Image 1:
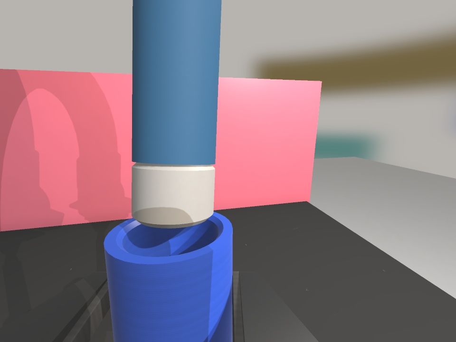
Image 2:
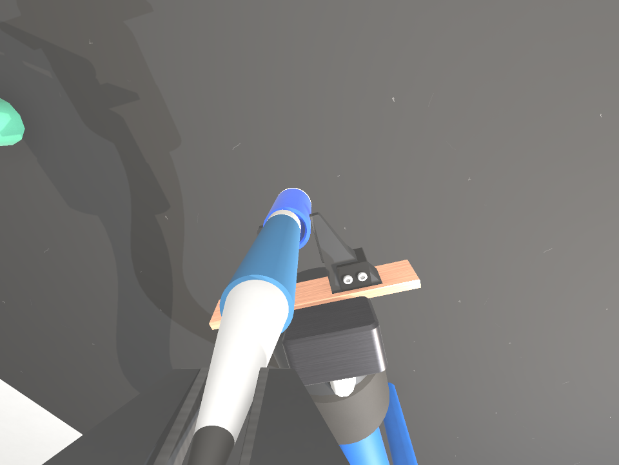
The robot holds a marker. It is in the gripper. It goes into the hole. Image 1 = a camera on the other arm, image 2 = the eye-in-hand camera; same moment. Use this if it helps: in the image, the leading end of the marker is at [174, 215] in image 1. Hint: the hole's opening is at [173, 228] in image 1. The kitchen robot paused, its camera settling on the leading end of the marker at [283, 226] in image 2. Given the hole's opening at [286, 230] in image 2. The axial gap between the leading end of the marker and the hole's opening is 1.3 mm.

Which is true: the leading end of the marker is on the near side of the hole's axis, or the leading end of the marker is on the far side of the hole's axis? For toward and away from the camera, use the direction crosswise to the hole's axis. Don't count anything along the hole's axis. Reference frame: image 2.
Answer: Near side

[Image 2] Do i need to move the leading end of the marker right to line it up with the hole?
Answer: Yes

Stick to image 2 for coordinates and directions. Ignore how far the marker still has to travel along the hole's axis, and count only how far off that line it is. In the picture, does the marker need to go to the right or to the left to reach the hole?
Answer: It needs to go to the right.

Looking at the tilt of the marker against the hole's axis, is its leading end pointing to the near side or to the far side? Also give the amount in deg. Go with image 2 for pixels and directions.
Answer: Far side, 5°

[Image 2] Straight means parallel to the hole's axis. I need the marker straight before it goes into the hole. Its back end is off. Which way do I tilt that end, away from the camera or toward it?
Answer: Away from the camera.
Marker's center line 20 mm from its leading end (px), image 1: [176, 118]
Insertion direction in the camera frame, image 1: [0.00, 0.99, 0.16]
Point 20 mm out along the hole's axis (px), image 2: [282, 246]
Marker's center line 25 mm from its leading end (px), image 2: [278, 241]
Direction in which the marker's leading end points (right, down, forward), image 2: [-0.01, -0.27, 0.96]
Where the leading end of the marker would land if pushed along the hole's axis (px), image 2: [284, 225]
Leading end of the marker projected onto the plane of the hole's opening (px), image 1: [174, 221]

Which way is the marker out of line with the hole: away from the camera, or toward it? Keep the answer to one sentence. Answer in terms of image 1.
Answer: It is out of line away from the camera.

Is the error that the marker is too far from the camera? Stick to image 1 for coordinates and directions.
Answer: Yes
